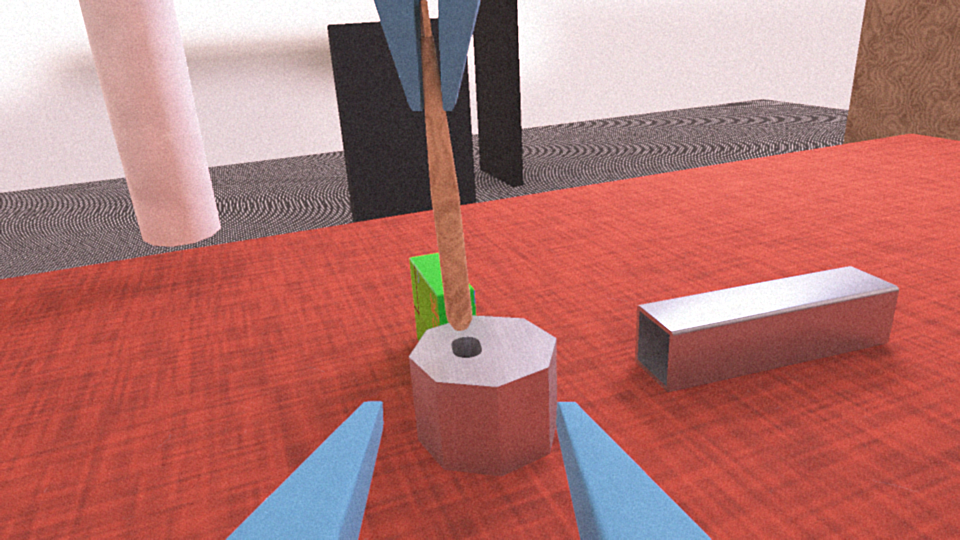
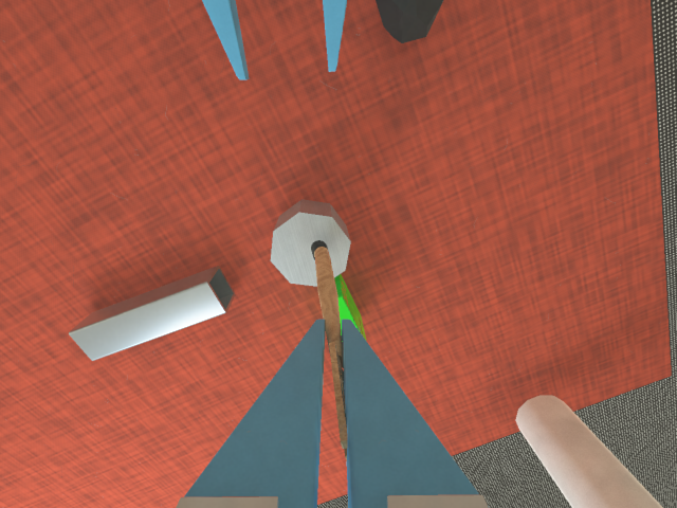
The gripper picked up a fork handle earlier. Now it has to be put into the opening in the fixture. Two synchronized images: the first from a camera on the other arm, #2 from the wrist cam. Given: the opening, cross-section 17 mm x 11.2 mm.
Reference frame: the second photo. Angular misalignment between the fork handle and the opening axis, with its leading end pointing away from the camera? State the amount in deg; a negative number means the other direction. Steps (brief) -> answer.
Leading end at (322, 255)
50 mm back along its center line: (327, 291)
If it were straight, that would be at (323, 292)
The difference has a component of 0.6 px toward the camera
At about 1.71 px/mm, that's 0.6 / 1.71 = 0.4 mm
Its back end leans asin(0.4 / 50) = 0° that way
Final answer: 0
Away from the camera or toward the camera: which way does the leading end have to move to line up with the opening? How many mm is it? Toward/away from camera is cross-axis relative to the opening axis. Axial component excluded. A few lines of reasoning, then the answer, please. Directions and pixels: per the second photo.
The second photo: leading end at (322, 255), opening at (320, 251)
The first photo: leading end at (460, 325), opening at (466, 347)
Let g be the gap along the axis, d the offset away from the second photo's camera, and s the offset to the right in the second photo
s ≈ 1.5 mm
In the second photo it looks 2.1 mm out along the axis: 0.38 g + 0.93 d - 0.01 s = 2.1
In the first photo it looks 8.2 mm out along the axis: 0.88 g + 0.47 d + 0.06 s = 8.2
Solving: g = 10.2 mm, d = -1.9 mm
Final answer: 1.9 mm away
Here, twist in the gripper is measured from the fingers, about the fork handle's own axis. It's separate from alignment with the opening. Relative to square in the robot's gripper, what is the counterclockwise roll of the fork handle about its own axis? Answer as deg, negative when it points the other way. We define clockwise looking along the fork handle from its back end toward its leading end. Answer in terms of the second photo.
13
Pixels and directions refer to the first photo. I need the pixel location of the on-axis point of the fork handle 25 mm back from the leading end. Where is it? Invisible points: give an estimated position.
(453, 263)
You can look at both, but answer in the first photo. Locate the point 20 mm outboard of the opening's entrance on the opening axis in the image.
(463, 299)
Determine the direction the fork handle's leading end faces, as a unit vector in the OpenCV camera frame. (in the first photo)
[0.09, 0.92, 0.37]
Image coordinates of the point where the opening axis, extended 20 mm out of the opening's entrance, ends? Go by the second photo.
(320, 263)
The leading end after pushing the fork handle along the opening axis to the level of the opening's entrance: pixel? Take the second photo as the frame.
(322, 249)
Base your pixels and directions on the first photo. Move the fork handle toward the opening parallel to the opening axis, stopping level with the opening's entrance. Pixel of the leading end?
(462, 349)
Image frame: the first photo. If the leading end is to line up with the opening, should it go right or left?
right
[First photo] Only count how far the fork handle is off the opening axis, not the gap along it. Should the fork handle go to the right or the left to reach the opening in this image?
The right
